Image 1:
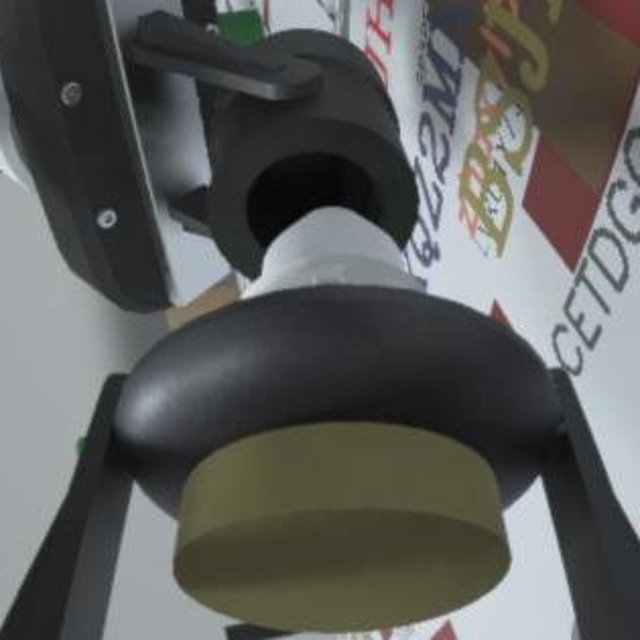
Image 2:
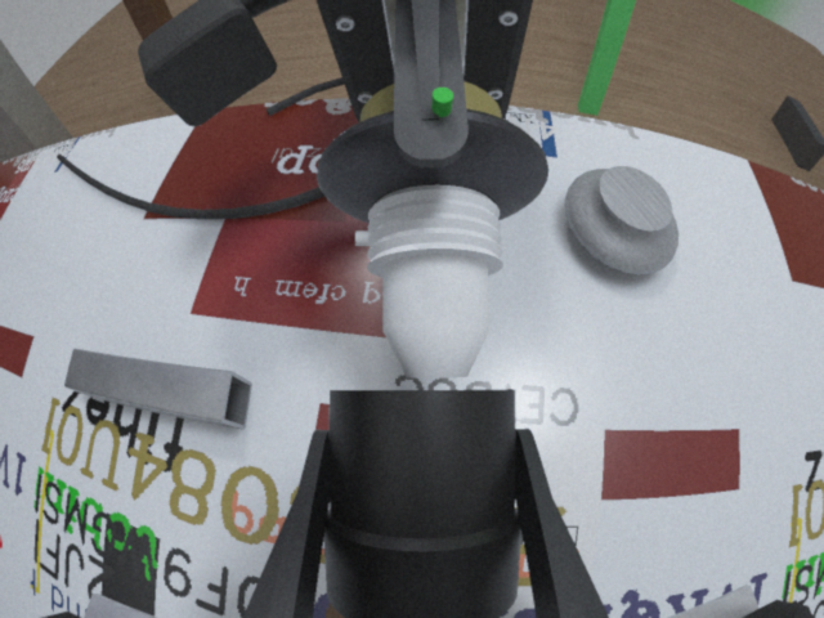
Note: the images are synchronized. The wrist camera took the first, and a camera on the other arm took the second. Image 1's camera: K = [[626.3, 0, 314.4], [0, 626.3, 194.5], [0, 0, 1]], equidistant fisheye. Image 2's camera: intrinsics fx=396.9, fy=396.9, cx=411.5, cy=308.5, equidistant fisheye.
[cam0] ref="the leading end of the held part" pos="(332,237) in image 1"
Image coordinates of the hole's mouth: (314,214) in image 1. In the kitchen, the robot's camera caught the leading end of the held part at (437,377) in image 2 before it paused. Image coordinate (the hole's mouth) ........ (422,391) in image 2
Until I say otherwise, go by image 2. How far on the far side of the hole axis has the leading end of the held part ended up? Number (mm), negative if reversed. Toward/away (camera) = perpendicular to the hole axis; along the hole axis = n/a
2.9
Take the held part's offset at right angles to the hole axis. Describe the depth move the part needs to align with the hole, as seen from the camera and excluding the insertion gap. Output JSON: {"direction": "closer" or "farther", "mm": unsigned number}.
{"direction": "closer", "mm": 2.9}
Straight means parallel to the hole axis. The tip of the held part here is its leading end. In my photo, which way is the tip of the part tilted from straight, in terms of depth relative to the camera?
Away from the camera
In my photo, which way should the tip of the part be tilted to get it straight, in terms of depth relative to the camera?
Toward the camera
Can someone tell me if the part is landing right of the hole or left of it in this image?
It's landing right of it.
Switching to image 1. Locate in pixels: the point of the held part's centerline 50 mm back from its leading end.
(339,476)
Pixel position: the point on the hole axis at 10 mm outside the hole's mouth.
(318,247)
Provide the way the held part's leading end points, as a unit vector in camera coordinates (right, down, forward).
[0.00, -0.54, 0.84]
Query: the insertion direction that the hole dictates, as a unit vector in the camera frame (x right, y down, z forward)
[-0.07, -0.54, 0.84]
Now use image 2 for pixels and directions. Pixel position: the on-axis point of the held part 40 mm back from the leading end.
(433,207)
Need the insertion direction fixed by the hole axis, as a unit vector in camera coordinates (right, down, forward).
[0.00, 0.98, -0.22]
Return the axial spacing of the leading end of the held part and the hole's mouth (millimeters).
3.2 mm
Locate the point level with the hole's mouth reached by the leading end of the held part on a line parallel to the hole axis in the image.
(437,391)
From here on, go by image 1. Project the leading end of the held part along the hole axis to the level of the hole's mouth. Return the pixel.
(330,227)
